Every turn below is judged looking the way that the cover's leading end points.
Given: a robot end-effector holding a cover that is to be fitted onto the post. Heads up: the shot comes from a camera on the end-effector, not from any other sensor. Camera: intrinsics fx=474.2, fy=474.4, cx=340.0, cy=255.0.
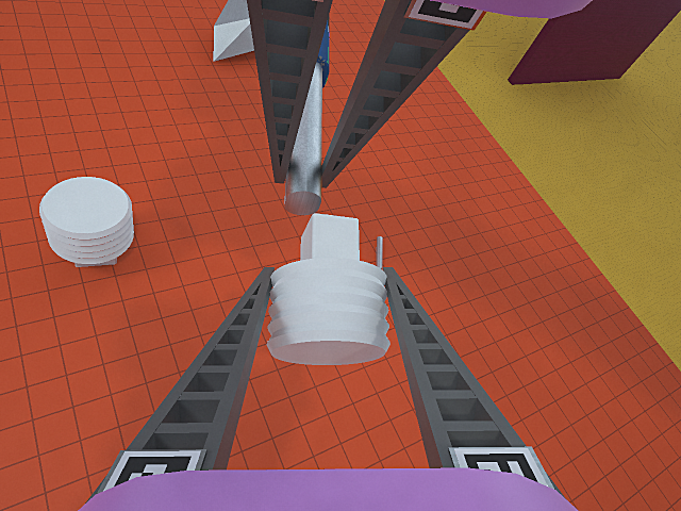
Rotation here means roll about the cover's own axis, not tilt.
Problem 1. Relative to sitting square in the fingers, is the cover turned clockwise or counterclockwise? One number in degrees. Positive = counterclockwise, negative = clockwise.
-15
